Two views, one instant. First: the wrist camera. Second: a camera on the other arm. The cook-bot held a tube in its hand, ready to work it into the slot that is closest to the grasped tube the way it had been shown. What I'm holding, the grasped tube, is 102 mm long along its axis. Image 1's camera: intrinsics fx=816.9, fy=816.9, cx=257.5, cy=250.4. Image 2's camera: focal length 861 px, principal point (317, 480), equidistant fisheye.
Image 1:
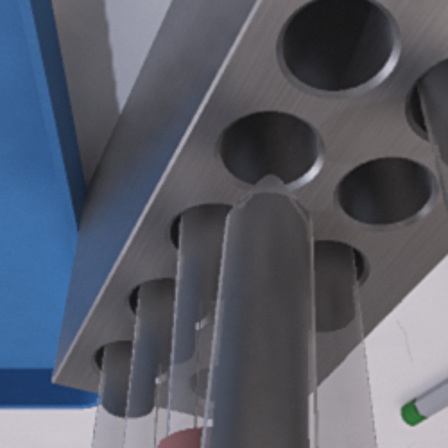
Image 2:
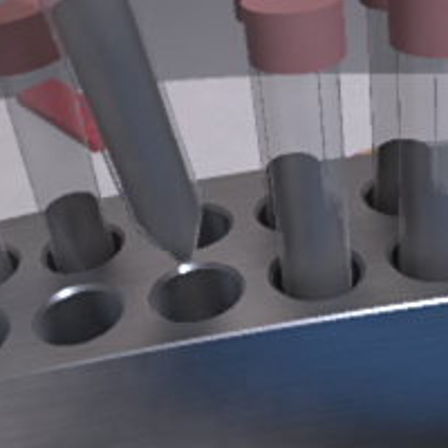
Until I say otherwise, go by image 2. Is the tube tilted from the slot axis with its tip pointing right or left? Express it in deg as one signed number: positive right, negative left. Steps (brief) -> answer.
Tip at (185, 259)
50 mm back along its center line: (100, 35)
If it were straight, that would be at (137, 13)
The difference has a component of 39.2 px left
At about 6.4 px/mm, that's 39.2 / 6.4 = 6.1 mm
Its rear end leans asin(6.1 / 50) = 7° that way, so its tip points right
So: 7

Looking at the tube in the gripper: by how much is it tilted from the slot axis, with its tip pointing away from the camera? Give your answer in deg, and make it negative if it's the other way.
6
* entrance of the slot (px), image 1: (269, 154)
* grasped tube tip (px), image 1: (271, 183)
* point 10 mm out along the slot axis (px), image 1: (271, 194)
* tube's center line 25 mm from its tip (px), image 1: (266, 281)
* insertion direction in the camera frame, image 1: [-0.01, -0.74, 0.67]
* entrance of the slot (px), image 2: (196, 290)
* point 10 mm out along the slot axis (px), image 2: (188, 250)
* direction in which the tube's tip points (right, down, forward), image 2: [0.16, 0.52, 0.84]
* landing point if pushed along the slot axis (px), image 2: (192, 292)
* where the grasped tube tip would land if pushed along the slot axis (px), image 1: (269, 150)
